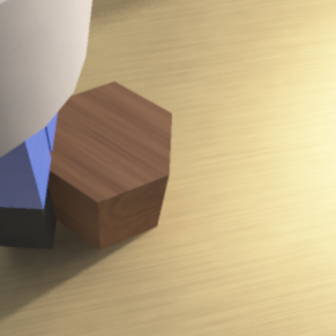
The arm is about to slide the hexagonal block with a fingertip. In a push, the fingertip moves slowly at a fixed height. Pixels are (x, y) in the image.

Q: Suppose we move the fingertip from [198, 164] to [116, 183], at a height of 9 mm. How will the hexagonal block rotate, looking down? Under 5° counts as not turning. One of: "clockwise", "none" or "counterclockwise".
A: none
